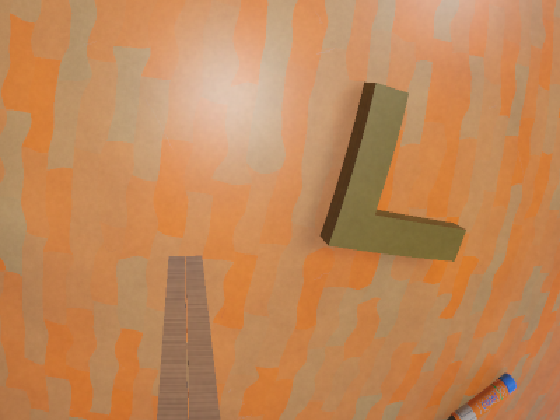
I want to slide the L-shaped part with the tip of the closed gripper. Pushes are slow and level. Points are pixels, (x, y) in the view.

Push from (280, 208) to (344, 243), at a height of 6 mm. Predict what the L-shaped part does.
It slides, and turns counterclockwise by about 15° (seen from above).
